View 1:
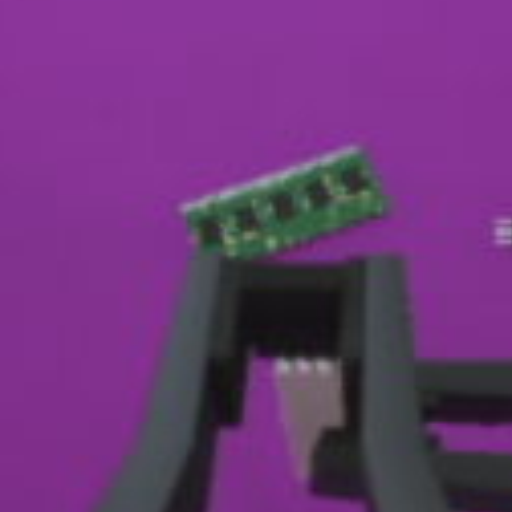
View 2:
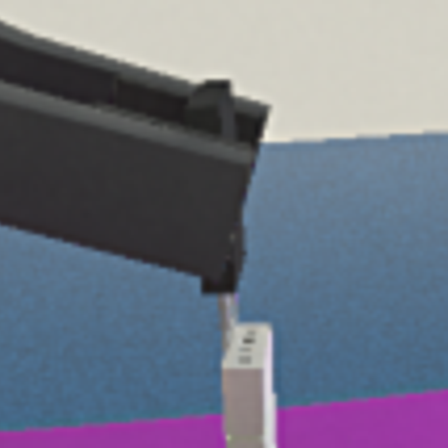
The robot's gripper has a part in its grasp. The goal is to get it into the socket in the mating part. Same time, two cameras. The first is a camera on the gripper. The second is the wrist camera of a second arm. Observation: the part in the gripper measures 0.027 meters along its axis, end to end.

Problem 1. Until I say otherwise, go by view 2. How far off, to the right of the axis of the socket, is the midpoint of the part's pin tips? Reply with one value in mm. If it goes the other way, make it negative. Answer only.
-1.7
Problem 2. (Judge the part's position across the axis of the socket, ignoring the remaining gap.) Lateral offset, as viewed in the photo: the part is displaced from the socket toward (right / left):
Left
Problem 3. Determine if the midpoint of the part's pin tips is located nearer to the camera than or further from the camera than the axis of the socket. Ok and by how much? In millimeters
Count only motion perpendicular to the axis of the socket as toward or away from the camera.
further, 1.8 mm
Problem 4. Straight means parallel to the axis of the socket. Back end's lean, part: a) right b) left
b
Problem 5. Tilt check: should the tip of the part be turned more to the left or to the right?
left
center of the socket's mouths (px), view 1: (318, 357)
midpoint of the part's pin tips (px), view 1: (304, 368)
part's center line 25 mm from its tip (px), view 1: (291, 281)
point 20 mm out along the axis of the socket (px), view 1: (306, 282)
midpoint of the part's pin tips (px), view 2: (230, 334)
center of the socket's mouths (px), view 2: (247, 345)
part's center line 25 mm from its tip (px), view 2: (209, 107)
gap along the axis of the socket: 0.6 mm
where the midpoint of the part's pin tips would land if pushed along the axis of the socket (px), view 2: (230, 339)
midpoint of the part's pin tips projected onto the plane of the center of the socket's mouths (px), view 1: (305, 370)
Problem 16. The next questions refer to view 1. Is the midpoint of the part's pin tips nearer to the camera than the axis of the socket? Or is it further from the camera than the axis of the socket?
nearer
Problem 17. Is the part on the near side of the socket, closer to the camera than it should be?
Yes
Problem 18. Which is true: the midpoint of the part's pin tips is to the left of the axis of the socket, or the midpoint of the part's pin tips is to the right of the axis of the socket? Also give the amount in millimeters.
left, 1.9 mm
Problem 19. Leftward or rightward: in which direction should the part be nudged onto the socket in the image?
Rightward
